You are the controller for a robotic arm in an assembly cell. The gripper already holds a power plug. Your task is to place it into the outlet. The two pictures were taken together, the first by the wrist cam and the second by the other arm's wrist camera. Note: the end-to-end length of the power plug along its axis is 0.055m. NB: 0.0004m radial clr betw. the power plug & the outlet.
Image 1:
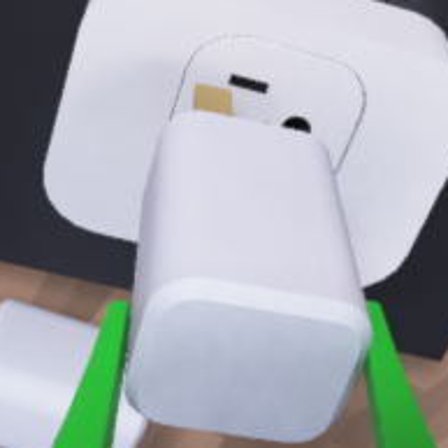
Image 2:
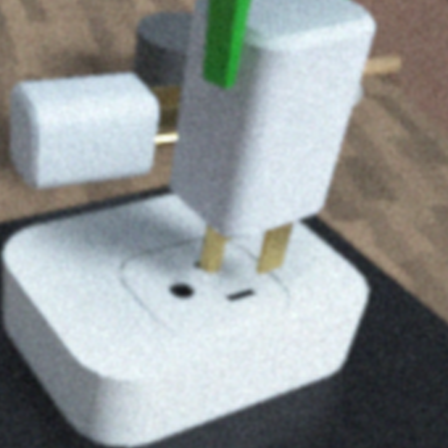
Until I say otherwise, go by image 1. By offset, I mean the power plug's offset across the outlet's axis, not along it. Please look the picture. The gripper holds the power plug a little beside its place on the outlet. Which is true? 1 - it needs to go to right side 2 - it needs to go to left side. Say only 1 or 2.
1

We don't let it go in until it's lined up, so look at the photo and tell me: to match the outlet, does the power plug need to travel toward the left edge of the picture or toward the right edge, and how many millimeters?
Toward the right edge, 5.9 mm

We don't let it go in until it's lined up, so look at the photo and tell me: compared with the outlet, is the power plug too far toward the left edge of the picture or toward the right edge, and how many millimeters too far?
Toward the left edge, 5.9 mm

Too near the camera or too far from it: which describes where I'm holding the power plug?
Too near the camera.

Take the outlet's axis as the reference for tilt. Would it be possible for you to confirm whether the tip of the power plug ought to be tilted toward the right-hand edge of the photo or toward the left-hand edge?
It ought to be tilted toward the right-hand edge.

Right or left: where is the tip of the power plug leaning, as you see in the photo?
left

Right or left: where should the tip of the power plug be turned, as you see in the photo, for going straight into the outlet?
right
